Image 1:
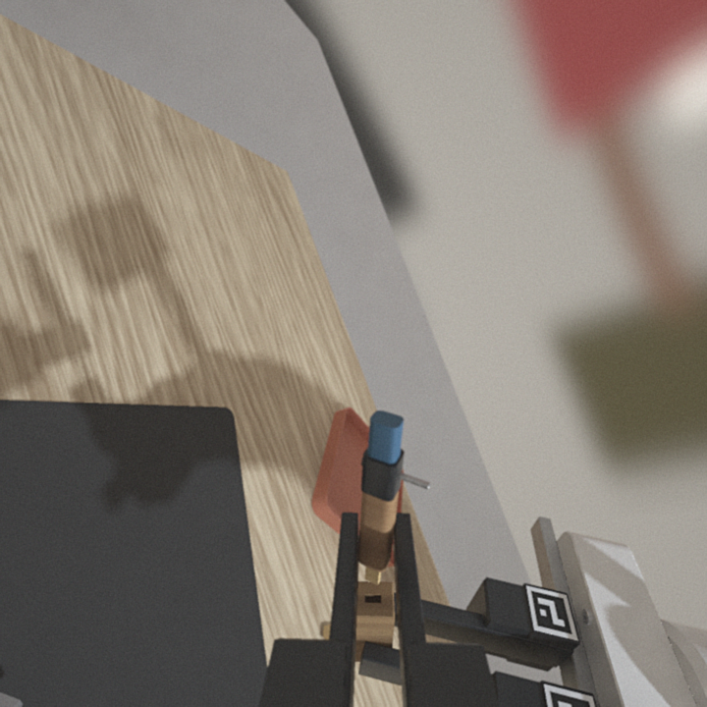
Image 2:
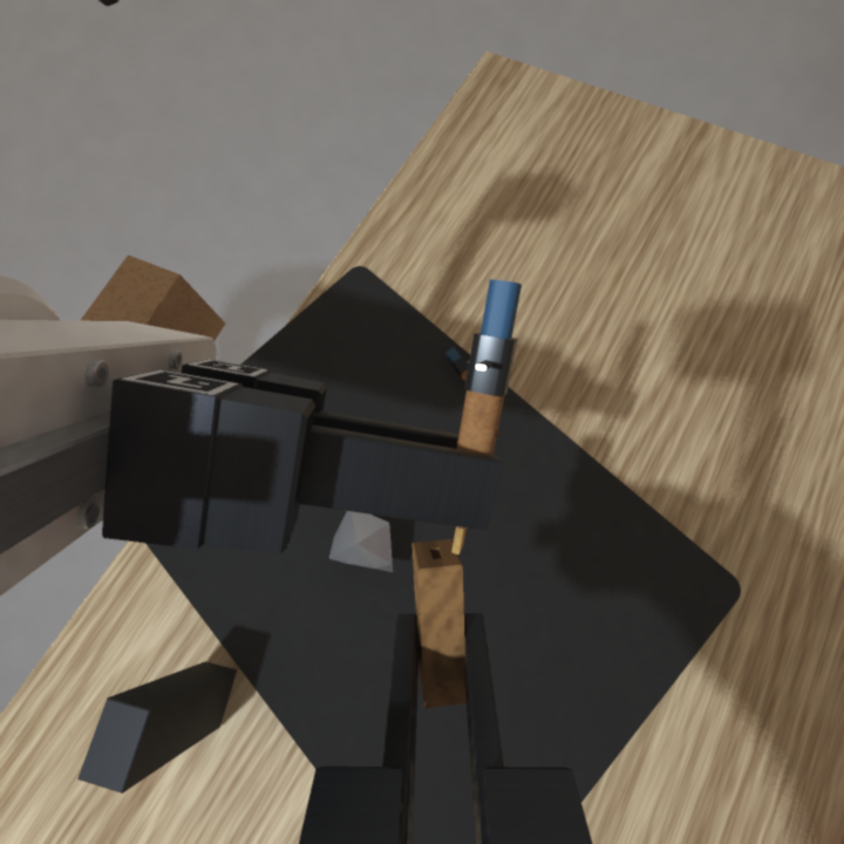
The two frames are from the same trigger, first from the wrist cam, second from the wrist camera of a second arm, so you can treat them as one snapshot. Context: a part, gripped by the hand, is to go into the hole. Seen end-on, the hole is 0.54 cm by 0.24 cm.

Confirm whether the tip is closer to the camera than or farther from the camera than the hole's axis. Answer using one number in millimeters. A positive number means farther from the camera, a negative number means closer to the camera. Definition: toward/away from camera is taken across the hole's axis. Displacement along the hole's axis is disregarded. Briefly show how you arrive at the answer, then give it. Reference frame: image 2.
Image 2: tip at (457, 549), hole at (435, 553)
Image 1: tip at (372, 580), hole at (372, 598)
Let g be the gap along the axis, d the offset away from image 2's camera, and s the offset to the right in image 2
s ≈ 5.6 mm
In image 2 it looks 0.8 mm out along the axis: 0.87 g + 0.49 d - 0.01 s = 0.8
In image 1 it looks -0.2 mm across the axis (right is positive): -0.99 d + 0.15 s = -0.2
Solving: g = 0.4 mm, d = 1.1 mm
Answer: 1.1
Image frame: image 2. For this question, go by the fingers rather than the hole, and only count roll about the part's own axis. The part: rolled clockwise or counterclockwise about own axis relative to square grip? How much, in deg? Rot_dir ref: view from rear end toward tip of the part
24° clockwise
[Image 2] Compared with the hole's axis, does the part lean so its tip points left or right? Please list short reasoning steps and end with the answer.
Tip at (457, 549)
50 mm back along its center line: (492, 357)
If it were straight, that would be at (451, 355)
The difference has a component of 40.0 px right
At about 4.34 px/mm, that's 40.0 / 4.34 = 9.2 mm
Its rear end leans asin(9.2 / 50) = 11° that way, so its tip points left
Answer: left
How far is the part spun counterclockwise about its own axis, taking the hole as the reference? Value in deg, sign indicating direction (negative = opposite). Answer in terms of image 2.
-24
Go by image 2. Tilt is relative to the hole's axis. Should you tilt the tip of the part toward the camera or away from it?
toward
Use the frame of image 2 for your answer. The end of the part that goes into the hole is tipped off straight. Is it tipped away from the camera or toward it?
away
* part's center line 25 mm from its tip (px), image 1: (377, 528)
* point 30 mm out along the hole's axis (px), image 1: (372, 551)
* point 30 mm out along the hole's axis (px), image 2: (431, 441)
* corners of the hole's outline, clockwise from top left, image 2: (429, 548), (438, 547), (442, 558), (432, 559)
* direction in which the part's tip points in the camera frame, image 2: [-0.14, 0.95, 0.27]
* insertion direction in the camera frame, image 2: [0.04, 0.97, 0.23]
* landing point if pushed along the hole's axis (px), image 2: (457, 550)
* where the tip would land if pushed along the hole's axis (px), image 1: (372, 580)
